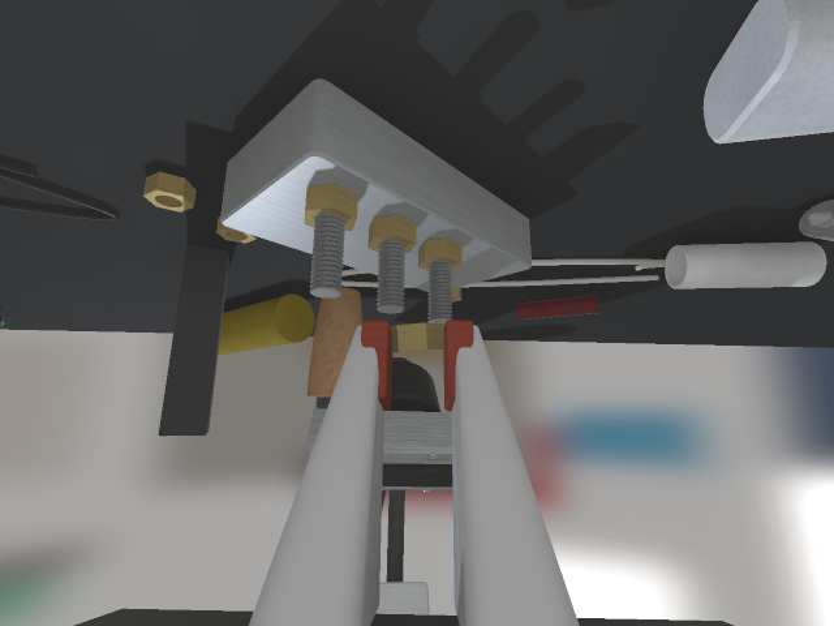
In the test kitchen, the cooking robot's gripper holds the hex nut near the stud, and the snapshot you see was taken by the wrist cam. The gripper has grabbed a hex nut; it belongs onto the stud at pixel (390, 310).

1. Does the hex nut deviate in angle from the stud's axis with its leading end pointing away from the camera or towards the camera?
towards
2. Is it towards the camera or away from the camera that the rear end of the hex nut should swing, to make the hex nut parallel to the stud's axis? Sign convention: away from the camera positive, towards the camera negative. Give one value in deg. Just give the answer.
-8
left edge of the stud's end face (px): (376, 310)
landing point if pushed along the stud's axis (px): (416, 305)
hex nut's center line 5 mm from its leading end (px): (417, 343)
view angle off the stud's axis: 76°
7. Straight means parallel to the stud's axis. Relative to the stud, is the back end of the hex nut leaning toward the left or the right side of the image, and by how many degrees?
Toward the right side, 4 degrees
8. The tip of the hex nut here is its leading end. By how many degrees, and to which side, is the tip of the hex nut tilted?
4° to the left
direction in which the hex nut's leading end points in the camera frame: [-0.07, -0.99, 0.11]
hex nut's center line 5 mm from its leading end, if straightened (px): (416, 343)
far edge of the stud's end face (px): (390, 313)
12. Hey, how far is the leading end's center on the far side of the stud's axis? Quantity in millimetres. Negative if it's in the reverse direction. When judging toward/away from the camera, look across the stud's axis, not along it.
-5.7
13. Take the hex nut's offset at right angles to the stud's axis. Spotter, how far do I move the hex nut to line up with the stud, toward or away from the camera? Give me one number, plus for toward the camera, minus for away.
-5.7 mm
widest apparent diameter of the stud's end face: 27 px
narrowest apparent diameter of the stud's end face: 7 px
